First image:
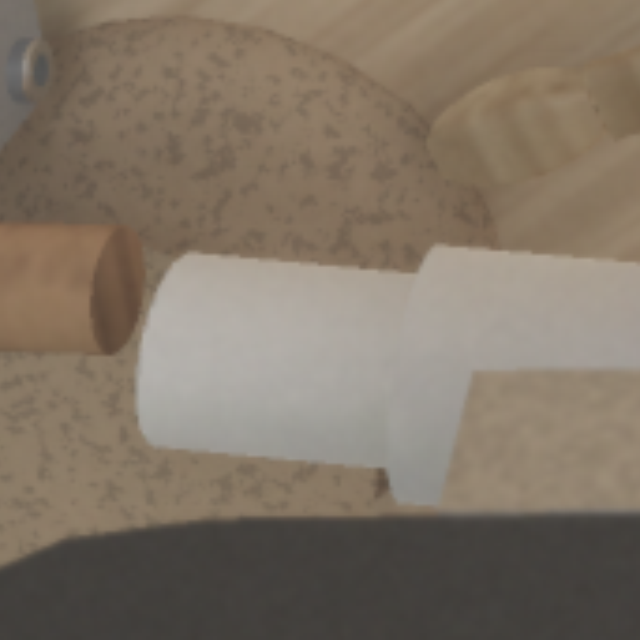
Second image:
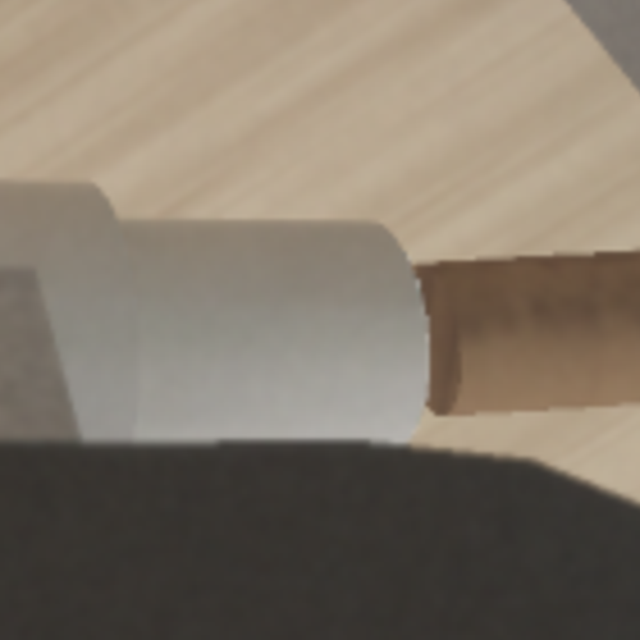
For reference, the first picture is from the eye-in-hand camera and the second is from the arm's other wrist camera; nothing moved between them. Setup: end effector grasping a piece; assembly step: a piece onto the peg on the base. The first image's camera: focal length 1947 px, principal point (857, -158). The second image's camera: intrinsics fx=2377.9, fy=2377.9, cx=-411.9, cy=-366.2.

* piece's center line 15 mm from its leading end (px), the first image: (391, 369)
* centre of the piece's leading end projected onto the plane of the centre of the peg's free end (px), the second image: (453, 330)
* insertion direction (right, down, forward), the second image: [1.00, -0.04, 0.07]
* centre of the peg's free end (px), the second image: (429, 339)
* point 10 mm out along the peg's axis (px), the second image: (262, 349)

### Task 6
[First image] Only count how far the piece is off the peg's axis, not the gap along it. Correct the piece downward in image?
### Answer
No

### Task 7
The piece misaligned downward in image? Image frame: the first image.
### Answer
Yes

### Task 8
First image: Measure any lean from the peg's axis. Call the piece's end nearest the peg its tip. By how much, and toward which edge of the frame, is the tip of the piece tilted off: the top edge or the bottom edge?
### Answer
4° toward the top edge

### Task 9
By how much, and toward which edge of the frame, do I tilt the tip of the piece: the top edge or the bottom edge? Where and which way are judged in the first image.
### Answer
4° toward the bottom edge

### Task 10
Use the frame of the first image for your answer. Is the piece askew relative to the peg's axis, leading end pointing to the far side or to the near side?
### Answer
near side

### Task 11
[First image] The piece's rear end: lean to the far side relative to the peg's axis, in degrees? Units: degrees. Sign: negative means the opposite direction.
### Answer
3
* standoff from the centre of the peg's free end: 4.2 mm
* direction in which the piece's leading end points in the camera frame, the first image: [-1.00, -0.09, 0.02]
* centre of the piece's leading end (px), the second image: (381, 335)
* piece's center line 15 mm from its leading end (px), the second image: (125, 333)
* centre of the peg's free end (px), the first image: (118, 289)
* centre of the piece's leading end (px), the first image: (171, 348)

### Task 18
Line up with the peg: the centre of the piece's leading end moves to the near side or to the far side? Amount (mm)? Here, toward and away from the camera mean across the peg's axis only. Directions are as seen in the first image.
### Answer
far side, 0.2 mm

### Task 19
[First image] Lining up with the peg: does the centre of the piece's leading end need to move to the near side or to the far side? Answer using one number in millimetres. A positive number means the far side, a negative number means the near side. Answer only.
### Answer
0.2
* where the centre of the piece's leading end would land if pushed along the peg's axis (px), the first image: (110, 346)
